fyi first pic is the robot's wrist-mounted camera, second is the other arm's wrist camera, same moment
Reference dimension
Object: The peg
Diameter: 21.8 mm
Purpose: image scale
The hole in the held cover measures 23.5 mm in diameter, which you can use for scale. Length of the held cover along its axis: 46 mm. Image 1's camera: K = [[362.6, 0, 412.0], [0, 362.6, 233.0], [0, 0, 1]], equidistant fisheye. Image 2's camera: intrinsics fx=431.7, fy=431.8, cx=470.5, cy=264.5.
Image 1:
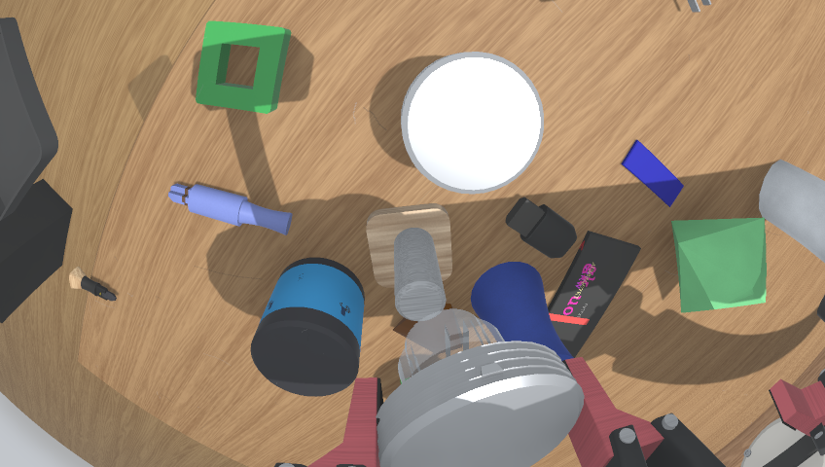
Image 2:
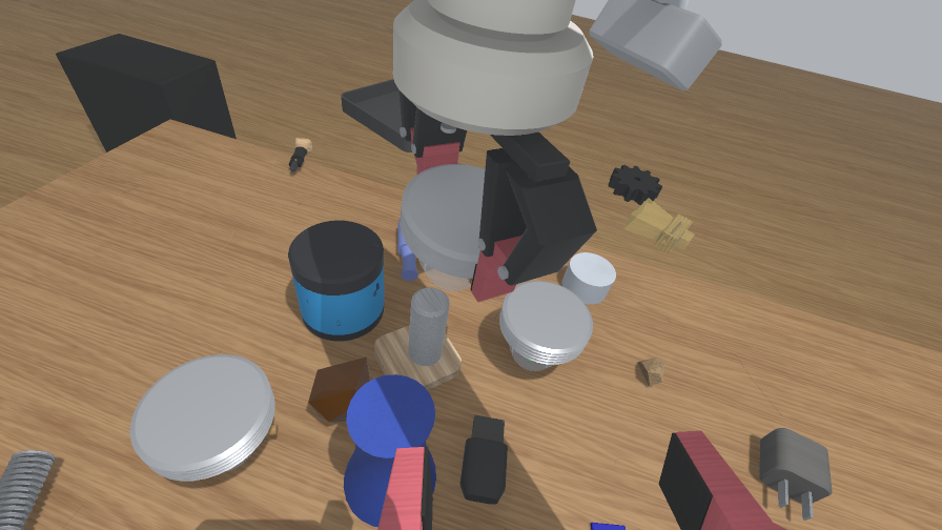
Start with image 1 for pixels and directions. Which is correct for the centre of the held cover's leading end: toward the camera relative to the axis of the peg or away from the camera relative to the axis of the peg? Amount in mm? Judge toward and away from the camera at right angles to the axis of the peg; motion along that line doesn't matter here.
6 mm toward
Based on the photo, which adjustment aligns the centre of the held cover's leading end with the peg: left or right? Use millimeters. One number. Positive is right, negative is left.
-7
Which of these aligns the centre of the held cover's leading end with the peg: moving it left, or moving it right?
left
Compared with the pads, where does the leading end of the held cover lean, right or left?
left
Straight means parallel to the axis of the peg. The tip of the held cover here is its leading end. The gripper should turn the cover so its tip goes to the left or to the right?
So the tip goes to the right.
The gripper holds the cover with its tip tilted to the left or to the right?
The tip is tilted to the left.
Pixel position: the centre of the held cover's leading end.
(443, 340)
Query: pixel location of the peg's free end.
(420, 304)
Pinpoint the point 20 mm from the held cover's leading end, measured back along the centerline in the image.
(461, 382)
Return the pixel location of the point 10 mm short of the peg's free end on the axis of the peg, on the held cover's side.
(422, 320)
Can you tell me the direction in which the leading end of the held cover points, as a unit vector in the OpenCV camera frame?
[-0.21, -0.43, 0.88]
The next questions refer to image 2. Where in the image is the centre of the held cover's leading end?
(451, 268)
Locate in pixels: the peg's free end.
(430, 299)
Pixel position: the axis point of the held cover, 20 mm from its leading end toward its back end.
(458, 244)
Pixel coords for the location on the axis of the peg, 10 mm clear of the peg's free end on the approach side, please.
(432, 288)
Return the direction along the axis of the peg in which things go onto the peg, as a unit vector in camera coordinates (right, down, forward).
[-0.14, 0.70, 0.70]
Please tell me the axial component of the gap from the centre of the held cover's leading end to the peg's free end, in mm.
29
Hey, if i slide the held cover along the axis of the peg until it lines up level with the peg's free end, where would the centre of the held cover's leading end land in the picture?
(445, 304)
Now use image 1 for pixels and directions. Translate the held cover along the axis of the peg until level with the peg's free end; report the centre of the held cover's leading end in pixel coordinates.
(435, 291)
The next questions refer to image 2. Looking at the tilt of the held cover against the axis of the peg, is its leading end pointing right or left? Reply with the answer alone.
left
